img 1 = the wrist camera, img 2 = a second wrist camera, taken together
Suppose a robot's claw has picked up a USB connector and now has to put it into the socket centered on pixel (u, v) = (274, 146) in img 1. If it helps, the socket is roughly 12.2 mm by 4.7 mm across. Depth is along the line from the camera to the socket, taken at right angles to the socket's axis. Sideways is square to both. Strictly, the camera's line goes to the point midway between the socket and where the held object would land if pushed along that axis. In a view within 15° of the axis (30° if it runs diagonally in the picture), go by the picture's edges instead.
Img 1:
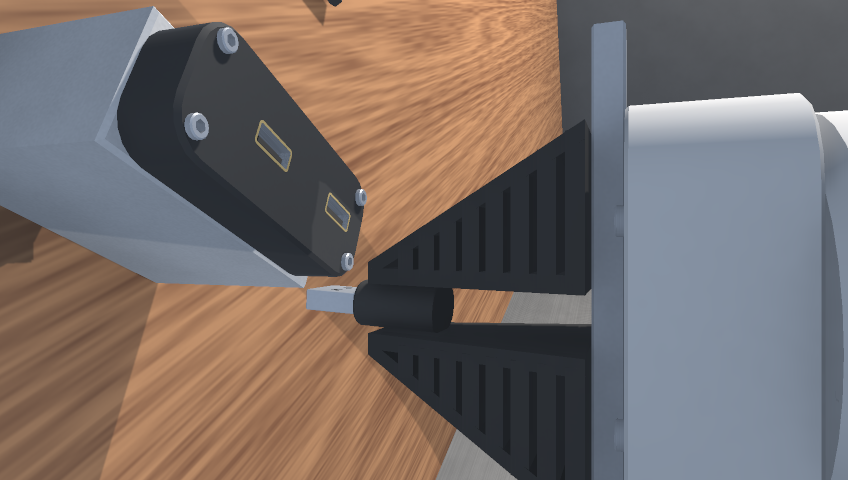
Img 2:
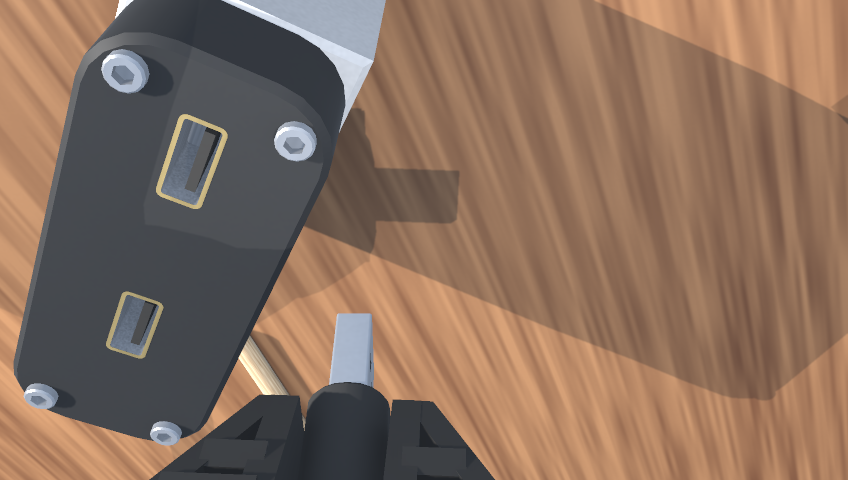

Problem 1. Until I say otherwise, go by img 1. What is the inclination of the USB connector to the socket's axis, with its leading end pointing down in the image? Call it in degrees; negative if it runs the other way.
-3
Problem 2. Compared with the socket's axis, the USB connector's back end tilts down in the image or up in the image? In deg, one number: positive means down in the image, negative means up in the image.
3
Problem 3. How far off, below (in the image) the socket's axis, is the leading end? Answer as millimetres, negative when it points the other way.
34.1
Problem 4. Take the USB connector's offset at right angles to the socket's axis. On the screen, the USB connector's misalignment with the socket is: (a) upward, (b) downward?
(b) downward
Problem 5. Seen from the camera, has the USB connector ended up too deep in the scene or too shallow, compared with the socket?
Too deep
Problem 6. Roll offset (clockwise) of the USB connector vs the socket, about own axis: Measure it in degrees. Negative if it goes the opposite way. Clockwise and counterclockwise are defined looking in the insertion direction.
-25
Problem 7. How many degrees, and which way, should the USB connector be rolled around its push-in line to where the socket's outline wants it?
25° clockwise.
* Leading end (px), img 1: (320, 296)
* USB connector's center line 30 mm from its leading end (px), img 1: (443, 308)
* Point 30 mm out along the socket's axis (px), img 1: (398, 138)
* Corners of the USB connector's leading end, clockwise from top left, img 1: (306, 289), (333, 285), (332, 303), (305, 309)
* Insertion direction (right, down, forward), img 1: [-0.94, 0.00, 0.35]
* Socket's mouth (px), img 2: (134, 326)
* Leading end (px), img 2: (356, 343)
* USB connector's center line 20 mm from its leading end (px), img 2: (345, 476)
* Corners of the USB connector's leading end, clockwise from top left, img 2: (336, 311), (372, 312), (374, 373), (341, 373)
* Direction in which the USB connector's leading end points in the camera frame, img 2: [-0.01, -0.63, 0.78]
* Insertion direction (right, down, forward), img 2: [0.03, -0.62, 0.78]
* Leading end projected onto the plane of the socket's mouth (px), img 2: (362, 302)
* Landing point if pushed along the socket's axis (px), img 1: (290, 295)
